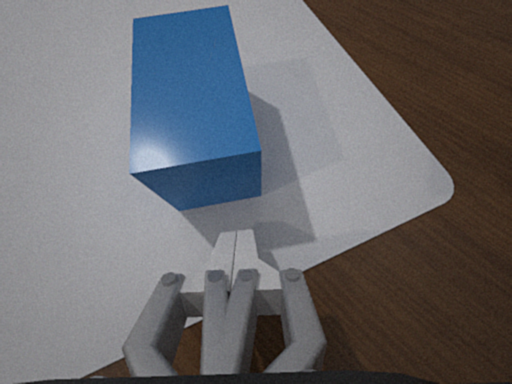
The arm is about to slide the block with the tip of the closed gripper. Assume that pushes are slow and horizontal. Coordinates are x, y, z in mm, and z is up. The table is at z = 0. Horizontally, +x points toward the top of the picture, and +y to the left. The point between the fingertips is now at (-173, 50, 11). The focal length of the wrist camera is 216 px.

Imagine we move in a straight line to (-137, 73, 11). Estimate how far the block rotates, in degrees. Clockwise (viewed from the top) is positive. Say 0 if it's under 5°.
13
